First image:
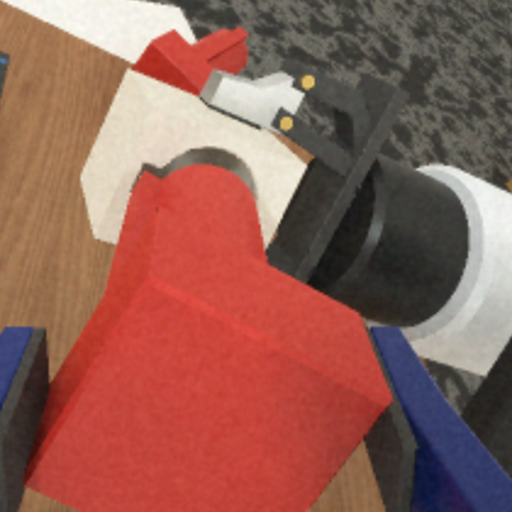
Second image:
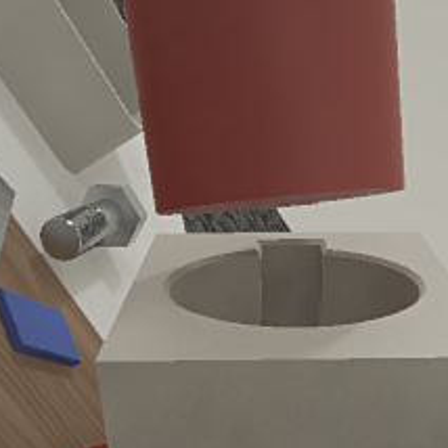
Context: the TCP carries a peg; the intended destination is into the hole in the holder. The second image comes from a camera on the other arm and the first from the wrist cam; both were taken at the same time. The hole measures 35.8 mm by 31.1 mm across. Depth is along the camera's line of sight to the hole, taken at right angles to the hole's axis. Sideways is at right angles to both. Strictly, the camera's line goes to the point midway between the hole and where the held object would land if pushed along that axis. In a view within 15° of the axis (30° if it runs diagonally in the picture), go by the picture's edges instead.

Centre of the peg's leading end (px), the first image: [202, 216]
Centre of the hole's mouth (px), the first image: [203, 200]
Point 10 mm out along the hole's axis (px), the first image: [213, 215]
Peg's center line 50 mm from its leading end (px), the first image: [202, 324]
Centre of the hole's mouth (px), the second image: [295, 281]
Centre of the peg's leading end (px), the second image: [280, 202]
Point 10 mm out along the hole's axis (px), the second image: [294, 197]
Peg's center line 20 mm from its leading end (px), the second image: [260, 12]
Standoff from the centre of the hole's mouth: 9.0 mm
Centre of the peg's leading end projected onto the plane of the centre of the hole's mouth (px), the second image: [281, 276]
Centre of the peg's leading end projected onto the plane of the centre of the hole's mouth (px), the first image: [193, 203]
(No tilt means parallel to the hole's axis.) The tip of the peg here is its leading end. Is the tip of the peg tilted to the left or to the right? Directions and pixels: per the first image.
The tip is tilted to the right.
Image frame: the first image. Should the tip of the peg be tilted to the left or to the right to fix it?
The tip should be tilted to the left.
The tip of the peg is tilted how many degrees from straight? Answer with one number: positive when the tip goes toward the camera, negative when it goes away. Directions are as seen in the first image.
-8°
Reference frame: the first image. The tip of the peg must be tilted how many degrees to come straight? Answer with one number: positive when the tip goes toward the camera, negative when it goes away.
+8°
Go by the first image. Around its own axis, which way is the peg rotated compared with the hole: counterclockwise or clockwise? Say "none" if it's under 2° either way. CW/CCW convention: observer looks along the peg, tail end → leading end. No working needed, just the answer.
Clockwise
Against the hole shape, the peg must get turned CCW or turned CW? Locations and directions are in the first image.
CCW
